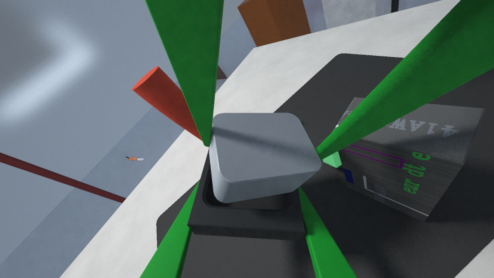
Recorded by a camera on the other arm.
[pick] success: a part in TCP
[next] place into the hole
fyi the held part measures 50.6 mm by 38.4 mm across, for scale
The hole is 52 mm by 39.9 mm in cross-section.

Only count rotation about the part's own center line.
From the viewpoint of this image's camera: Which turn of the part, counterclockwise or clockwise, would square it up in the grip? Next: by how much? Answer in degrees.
Clockwise, 17°

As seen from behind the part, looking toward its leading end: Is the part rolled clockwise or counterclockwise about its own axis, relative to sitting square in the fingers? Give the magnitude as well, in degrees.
Counterclockwise, 17°

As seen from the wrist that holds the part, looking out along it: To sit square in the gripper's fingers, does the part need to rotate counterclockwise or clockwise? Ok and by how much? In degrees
Clockwise, 17°
